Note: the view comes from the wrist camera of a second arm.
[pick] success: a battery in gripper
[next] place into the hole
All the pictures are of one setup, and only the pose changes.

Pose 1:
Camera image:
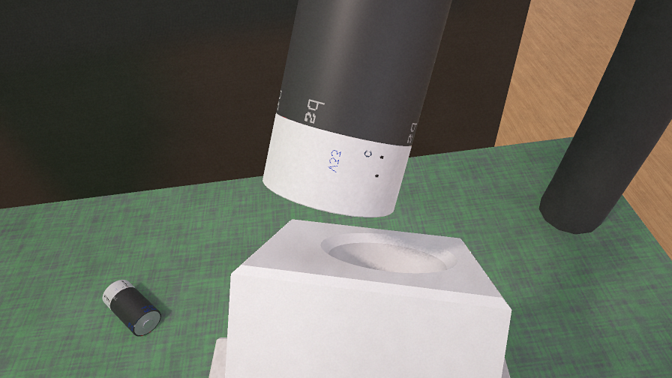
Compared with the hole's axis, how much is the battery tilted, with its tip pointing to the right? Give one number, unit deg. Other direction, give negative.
-9

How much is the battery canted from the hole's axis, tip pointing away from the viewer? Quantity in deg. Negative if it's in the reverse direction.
+5
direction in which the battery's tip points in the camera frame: [-0.23, 0.95, 0.23]
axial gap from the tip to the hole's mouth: 13 mm

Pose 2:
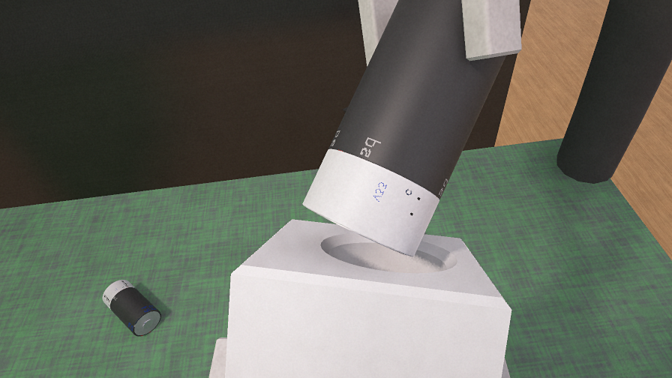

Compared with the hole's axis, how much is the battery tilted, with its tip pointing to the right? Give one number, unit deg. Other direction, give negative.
-19

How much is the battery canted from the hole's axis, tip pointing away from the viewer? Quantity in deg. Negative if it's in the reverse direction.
-12
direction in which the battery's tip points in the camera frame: [-0.42, 0.90, -0.03]
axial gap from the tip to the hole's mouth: 5 mm

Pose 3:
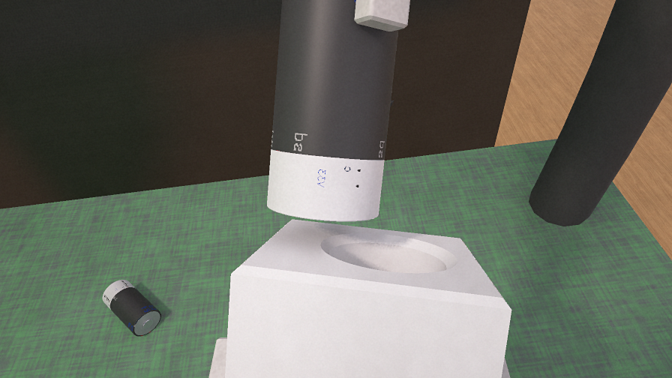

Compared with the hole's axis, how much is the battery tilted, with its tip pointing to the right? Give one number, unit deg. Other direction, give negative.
0

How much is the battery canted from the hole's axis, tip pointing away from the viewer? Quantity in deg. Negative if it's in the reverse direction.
-1
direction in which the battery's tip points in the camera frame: [-0.09, 0.99, 0.13]
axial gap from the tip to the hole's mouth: 7 mm

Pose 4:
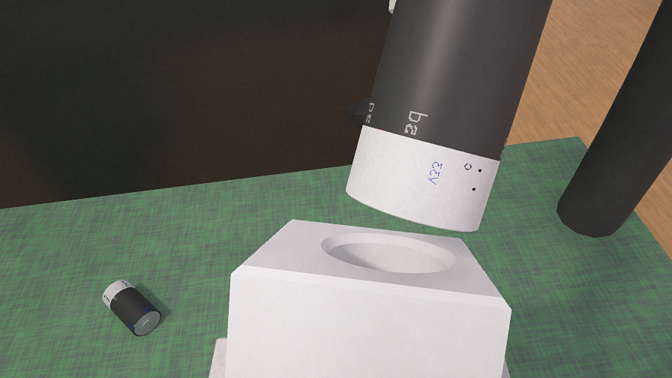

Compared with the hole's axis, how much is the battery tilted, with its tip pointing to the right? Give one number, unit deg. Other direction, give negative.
-10

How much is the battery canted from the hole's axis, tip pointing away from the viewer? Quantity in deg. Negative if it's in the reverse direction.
0
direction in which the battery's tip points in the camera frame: [-0.25, 0.95, 0.17]
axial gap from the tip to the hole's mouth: 12 mm
